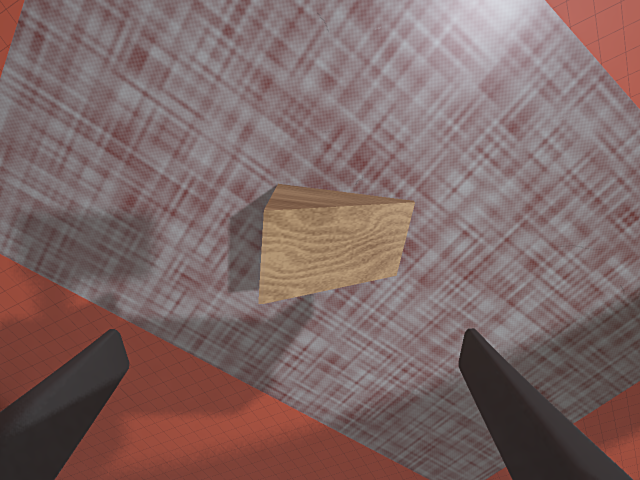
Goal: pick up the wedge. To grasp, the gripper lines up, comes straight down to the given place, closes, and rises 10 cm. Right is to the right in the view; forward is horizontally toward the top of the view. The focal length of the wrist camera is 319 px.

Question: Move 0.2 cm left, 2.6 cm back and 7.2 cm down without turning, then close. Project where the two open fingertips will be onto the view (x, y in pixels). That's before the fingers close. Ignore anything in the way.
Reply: (205, 293) and (398, 292)

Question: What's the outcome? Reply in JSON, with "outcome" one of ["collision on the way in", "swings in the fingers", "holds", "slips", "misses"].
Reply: {"outcome": "slips"}
